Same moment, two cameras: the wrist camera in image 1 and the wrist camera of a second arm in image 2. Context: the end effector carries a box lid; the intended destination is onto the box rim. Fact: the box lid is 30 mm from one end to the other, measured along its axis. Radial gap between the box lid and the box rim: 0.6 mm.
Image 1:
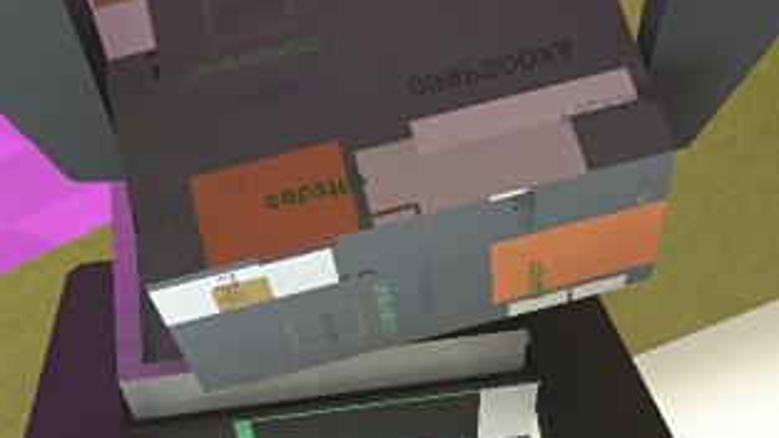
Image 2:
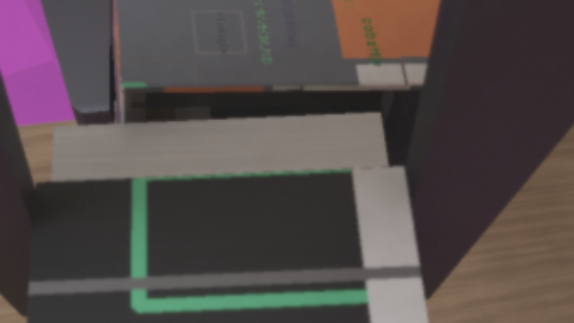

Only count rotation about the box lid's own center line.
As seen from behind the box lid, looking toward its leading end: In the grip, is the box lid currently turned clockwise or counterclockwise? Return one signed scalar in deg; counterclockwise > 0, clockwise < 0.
11
